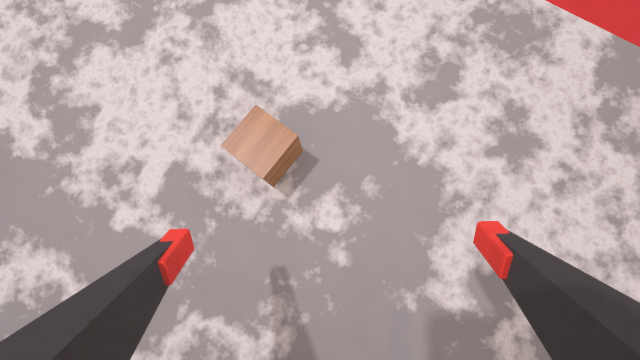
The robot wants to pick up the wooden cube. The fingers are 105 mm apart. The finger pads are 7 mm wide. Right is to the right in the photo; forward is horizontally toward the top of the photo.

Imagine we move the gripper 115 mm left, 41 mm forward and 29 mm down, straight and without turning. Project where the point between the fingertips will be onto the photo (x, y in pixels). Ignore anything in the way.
(104, 154)

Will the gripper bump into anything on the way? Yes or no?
No

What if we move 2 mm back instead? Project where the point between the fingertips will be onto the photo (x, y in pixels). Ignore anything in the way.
(331, 240)
